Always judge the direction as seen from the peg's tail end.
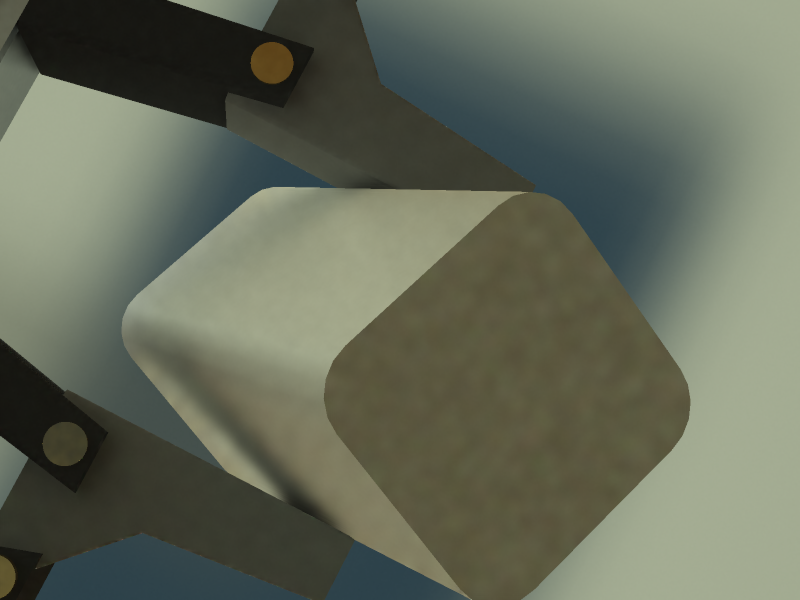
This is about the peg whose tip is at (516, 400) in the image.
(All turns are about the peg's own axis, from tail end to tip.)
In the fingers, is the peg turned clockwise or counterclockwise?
Counterclockwise
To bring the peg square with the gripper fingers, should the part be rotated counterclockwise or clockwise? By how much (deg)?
Clockwise, 21°
